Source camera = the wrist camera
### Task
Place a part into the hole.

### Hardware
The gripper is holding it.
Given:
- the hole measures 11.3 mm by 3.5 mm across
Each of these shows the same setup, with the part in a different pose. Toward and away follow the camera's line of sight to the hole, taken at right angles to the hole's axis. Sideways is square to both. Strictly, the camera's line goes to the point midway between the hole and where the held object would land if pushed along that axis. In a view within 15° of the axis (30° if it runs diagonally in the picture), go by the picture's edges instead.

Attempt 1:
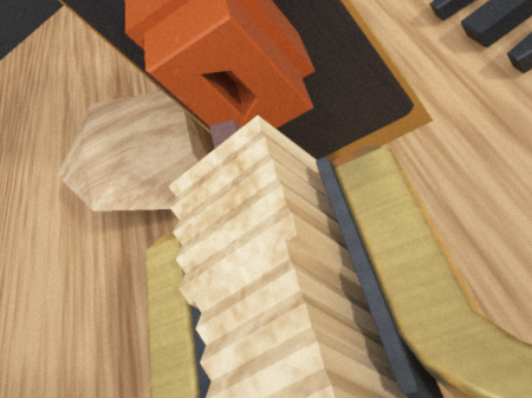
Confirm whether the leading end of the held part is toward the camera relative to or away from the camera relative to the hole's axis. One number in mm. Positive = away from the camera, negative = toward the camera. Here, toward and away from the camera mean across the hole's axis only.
0.2

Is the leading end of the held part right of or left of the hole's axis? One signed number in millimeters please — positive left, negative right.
0.3

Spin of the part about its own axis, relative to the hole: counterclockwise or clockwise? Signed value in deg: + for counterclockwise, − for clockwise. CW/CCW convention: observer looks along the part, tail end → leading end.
7

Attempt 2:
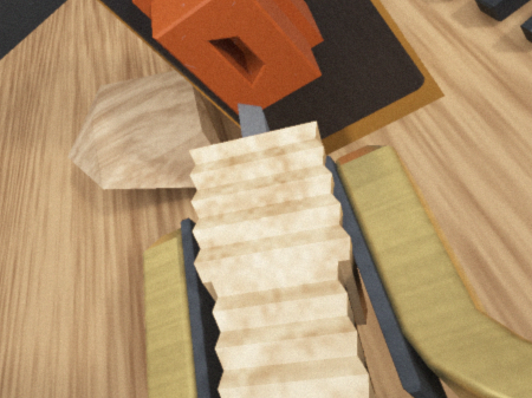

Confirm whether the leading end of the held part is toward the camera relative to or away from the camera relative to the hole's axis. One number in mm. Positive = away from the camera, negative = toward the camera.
1.6

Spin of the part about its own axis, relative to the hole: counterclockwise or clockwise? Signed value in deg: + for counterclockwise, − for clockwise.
-20

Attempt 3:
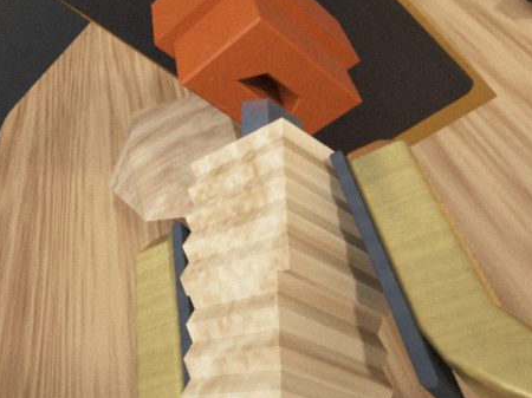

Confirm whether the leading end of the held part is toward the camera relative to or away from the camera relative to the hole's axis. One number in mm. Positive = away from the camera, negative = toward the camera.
-2.3

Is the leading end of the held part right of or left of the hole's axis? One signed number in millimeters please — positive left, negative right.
0.4

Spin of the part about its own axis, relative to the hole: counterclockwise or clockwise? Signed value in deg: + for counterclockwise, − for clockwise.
3

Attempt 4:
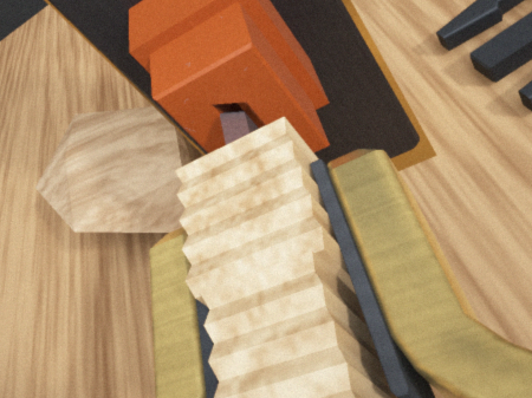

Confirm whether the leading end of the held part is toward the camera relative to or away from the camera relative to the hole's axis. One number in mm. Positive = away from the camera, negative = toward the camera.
0.0

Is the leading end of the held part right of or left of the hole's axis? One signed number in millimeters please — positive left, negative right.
0.0

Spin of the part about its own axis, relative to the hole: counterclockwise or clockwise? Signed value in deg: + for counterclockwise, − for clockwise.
0

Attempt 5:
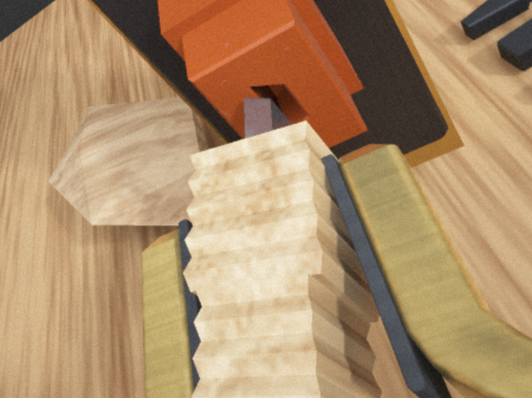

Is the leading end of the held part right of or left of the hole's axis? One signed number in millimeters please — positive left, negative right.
1.6

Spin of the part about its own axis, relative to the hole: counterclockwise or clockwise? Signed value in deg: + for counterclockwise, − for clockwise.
0

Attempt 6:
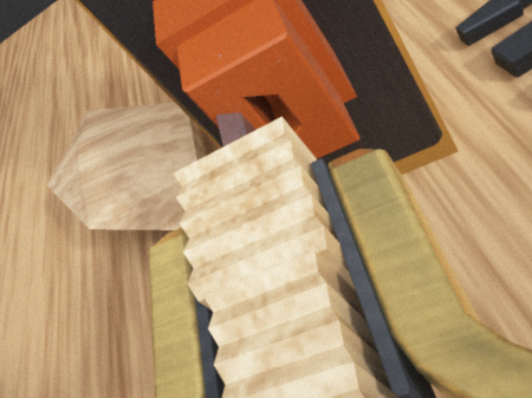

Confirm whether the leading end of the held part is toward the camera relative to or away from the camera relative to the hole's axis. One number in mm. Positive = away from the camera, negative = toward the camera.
0.4

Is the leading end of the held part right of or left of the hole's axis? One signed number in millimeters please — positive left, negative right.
4.5

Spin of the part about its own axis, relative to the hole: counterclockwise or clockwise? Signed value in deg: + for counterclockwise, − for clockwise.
0

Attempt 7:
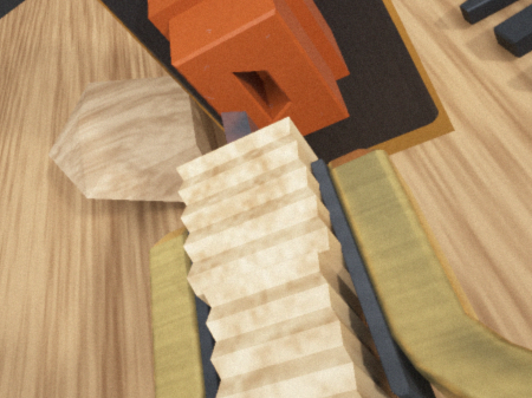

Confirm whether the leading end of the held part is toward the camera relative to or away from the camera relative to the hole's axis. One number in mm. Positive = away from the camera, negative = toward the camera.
2.8

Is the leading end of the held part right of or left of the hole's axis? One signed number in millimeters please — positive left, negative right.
3.3

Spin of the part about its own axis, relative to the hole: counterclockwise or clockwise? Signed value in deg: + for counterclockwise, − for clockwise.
-3
